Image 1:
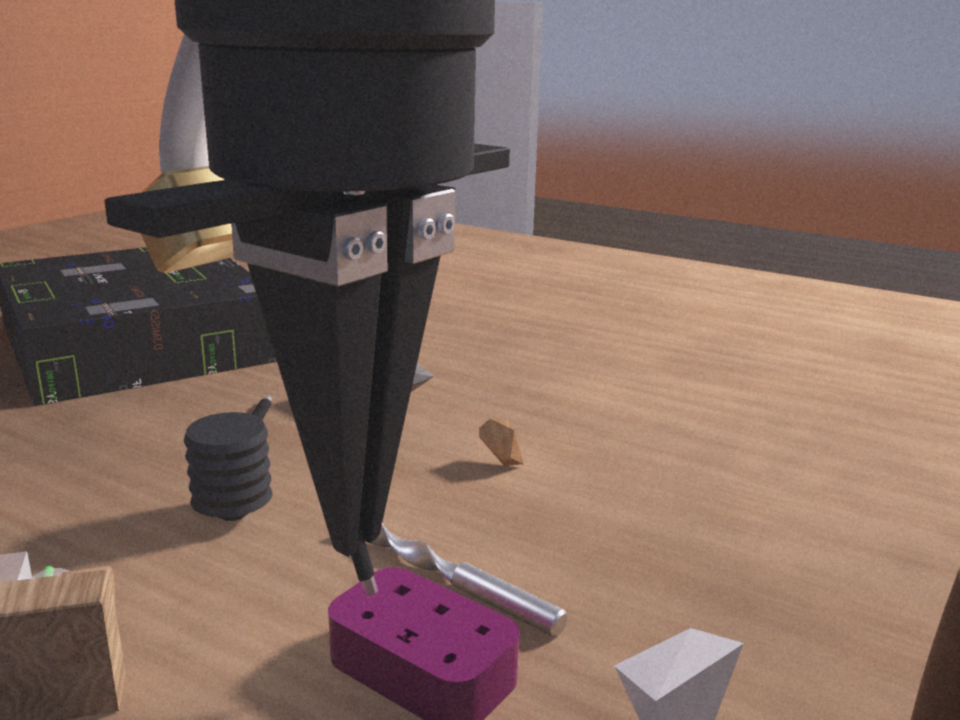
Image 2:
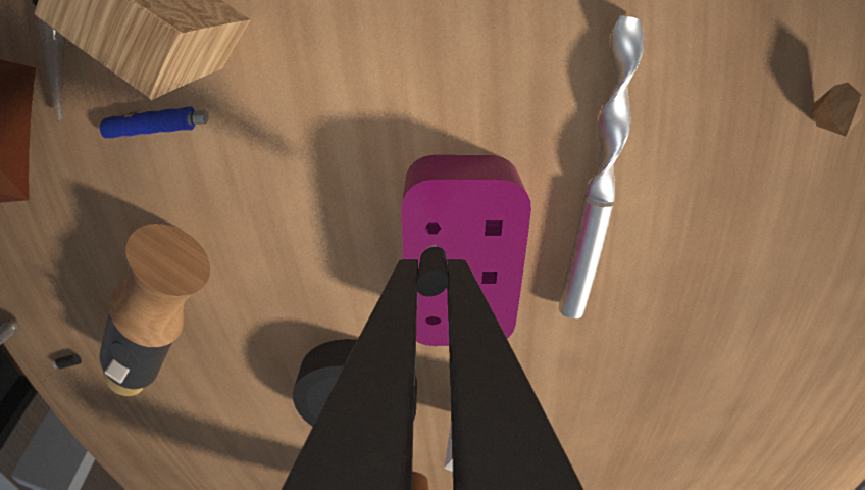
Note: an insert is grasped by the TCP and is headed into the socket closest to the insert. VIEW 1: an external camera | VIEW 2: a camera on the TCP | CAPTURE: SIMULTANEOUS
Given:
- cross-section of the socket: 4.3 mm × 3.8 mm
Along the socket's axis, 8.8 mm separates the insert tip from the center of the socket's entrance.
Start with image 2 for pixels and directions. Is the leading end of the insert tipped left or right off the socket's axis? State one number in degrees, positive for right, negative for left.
0
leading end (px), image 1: [371, 593]
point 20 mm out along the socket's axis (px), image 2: [433, 271]
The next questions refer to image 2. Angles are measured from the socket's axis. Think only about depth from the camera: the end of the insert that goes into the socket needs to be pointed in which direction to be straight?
Toward the camera
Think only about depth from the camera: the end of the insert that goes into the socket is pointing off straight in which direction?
Away from the camera
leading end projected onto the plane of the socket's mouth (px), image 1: [372, 617]
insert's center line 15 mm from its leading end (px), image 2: [432, 267]
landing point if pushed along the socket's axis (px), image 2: [433, 234]
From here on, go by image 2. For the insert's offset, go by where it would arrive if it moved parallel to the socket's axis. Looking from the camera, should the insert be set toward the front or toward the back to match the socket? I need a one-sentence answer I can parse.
It should be set toward the front.
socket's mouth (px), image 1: [367, 615]
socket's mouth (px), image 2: [432, 228]
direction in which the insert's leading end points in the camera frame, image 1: [0.26, 0.95, 0.16]
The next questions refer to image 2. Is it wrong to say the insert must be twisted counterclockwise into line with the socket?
Yes
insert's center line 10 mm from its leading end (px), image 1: [362, 562]
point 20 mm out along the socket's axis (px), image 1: [366, 559]
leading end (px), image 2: [433, 252]
